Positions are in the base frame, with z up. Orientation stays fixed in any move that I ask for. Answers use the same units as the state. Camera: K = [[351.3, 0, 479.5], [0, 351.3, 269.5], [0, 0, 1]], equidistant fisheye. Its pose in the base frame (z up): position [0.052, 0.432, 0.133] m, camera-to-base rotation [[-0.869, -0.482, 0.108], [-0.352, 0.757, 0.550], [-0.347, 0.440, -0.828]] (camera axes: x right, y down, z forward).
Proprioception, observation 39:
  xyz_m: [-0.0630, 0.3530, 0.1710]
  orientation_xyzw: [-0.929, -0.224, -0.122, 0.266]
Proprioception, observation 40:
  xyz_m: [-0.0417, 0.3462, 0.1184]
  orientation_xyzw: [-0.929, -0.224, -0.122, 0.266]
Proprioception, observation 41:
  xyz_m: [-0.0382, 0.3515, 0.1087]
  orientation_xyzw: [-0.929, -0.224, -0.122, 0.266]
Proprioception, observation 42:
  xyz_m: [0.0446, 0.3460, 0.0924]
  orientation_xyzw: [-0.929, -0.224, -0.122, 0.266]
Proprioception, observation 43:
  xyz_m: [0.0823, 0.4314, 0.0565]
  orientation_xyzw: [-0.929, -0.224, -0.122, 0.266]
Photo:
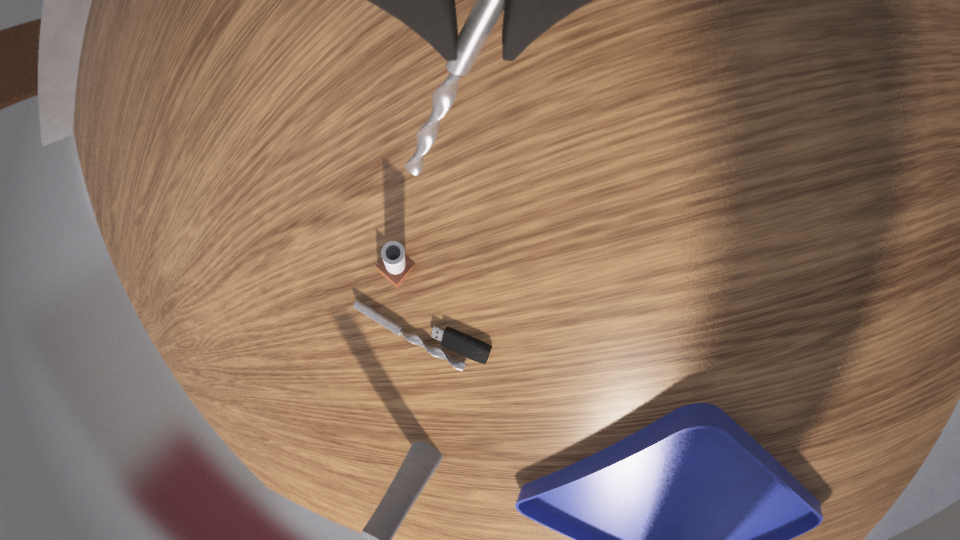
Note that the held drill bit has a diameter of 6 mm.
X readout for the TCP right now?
0.0823 m
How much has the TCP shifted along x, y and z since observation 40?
[0.1240, 0.0852, -0.0619]
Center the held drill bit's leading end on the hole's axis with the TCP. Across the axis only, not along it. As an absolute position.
[0.0797, 0.4437, 0.0697]
